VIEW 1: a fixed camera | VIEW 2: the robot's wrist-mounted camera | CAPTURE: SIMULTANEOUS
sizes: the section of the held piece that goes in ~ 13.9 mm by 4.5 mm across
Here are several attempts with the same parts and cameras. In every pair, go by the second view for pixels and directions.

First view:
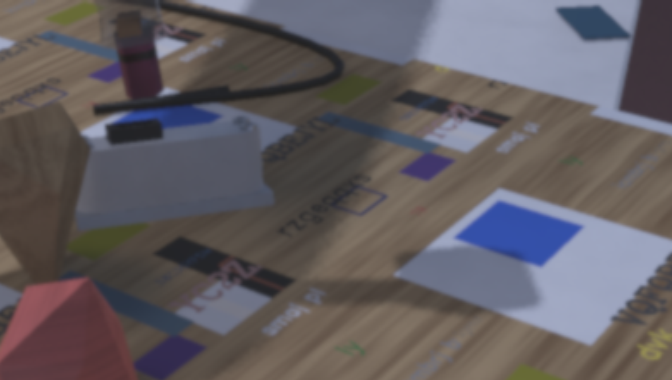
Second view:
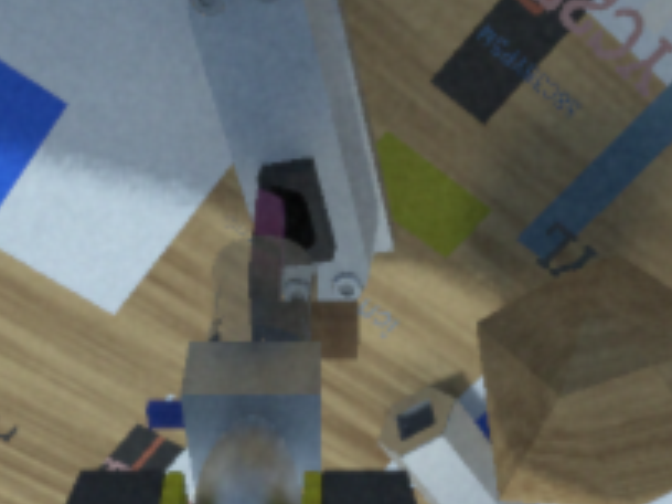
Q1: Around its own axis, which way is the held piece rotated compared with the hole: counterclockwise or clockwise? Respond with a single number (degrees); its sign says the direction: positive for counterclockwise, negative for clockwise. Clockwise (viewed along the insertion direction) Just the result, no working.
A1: -14

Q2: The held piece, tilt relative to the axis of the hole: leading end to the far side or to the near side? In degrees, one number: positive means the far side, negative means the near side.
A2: -3

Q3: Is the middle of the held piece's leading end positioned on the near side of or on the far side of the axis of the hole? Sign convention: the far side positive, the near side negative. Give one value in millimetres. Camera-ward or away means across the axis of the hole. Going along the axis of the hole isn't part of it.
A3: -3.8
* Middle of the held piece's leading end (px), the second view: [271, 221]

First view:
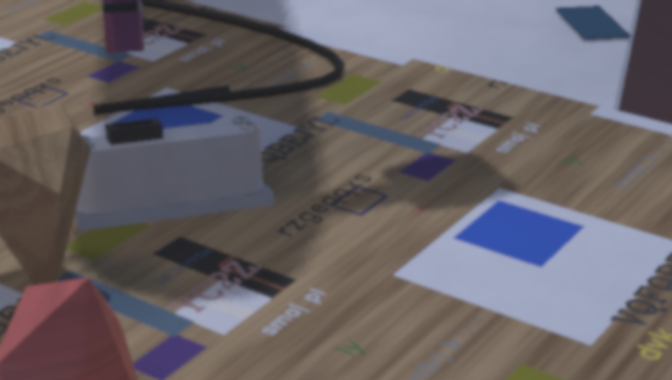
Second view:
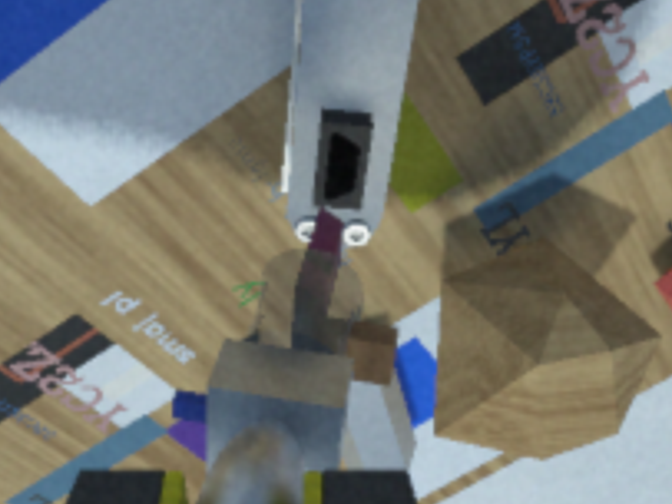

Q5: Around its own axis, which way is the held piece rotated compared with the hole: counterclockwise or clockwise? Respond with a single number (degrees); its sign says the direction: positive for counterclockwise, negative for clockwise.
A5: 2

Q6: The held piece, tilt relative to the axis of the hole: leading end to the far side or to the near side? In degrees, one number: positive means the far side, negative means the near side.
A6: 4

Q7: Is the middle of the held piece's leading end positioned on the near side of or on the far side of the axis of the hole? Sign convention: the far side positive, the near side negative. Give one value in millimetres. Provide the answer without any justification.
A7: -0.6
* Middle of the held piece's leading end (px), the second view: [329, 240]

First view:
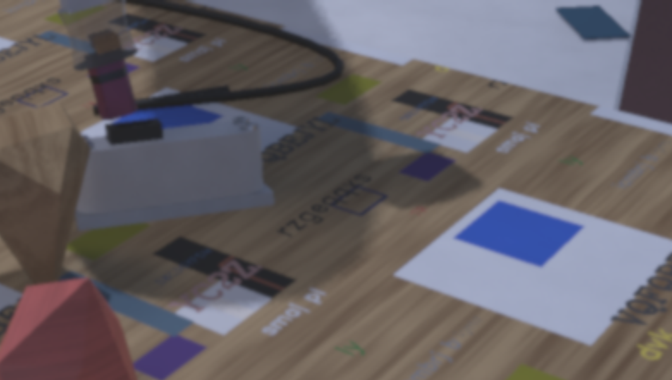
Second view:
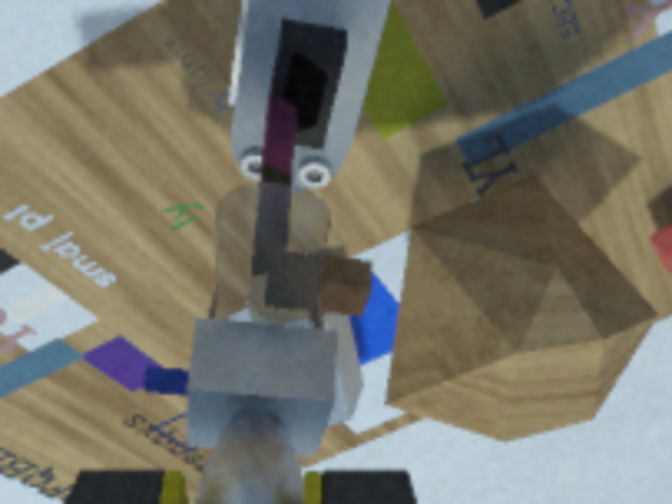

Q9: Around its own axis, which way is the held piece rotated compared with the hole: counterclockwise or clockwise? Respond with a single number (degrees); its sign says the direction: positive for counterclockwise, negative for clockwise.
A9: 3

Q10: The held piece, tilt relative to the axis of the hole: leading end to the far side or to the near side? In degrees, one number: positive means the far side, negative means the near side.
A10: -10

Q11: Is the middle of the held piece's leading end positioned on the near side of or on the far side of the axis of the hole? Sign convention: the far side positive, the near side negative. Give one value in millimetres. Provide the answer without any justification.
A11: 3.5
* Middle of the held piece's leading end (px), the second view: [279, 125]

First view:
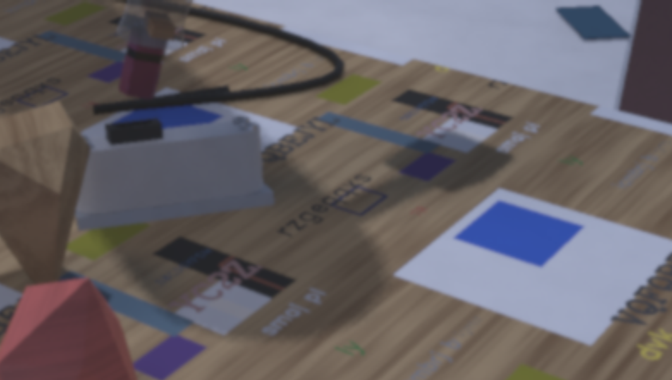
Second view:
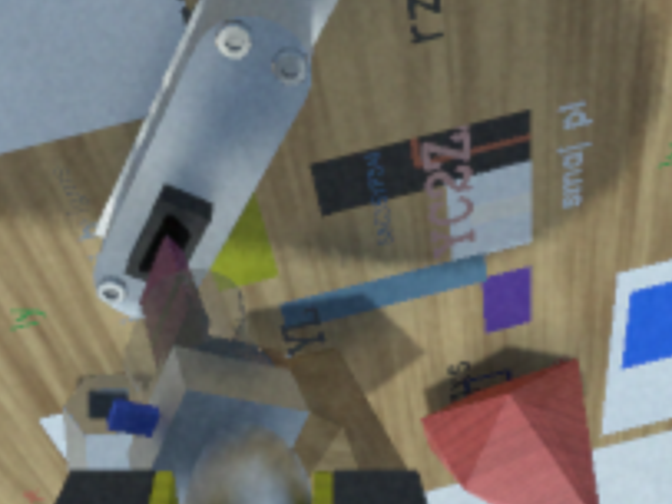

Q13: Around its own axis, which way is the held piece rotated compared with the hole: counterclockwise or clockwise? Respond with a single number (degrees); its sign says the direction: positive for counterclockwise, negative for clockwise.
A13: 1

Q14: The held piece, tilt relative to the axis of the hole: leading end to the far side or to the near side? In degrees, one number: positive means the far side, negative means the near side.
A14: 13

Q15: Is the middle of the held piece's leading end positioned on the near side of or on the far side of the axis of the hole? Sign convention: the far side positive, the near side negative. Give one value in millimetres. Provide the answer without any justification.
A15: -2.4
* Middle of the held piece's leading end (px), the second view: [163, 271]
